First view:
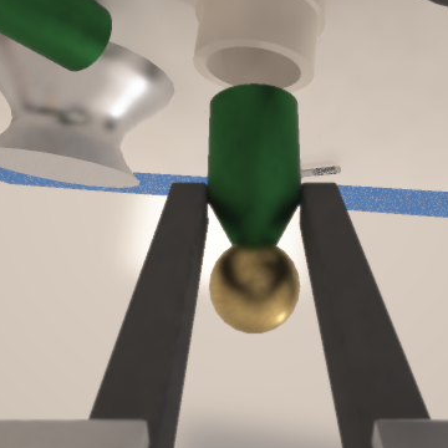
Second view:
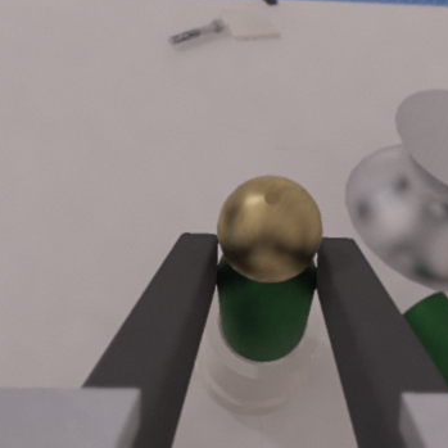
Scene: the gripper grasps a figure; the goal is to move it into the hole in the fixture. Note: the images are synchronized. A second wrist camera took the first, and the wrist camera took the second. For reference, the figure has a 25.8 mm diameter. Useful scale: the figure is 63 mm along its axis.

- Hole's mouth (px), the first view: (253, 70)
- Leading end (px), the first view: (253, 105)
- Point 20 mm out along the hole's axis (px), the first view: (245, 130)
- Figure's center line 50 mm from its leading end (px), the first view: (254, 279)
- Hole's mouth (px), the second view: (263, 319)
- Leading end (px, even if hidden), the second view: (264, 317)
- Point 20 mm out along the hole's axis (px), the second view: (273, 287)
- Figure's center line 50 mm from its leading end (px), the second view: (269, 231)
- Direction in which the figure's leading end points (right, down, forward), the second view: [-0.07, 0.66, 0.75]
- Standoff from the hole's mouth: 14.1 mm
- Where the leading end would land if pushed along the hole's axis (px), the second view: (257, 338)
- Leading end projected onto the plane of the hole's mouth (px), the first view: (259, 61)
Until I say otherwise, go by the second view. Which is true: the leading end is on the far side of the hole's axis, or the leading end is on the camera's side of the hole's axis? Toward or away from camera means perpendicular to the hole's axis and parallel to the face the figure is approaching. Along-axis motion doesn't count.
Camera's side
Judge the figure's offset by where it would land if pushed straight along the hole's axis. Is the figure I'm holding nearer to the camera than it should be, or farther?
It's nearer than it should be.
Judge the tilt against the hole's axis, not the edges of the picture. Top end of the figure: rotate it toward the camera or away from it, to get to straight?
Away
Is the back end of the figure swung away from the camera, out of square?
No
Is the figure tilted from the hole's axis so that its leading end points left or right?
Right
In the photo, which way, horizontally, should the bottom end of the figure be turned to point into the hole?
Left
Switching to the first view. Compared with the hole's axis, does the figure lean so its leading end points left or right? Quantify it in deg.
Left, 6.6°
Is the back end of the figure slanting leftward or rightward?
It slants rightward.
